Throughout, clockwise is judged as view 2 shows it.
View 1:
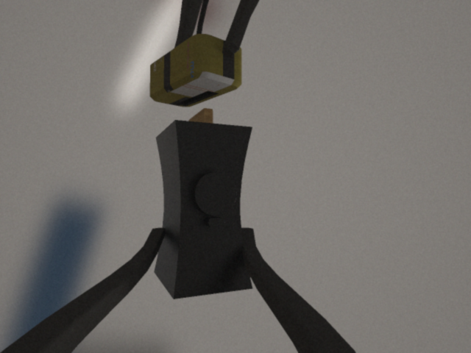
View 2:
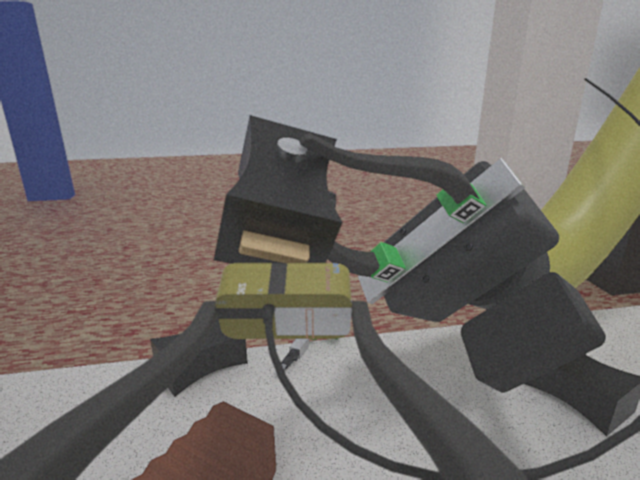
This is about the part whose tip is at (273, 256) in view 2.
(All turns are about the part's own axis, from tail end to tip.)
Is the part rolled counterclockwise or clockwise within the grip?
counterclockwise
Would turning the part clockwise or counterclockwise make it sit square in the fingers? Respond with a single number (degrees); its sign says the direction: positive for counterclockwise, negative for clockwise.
-22.3
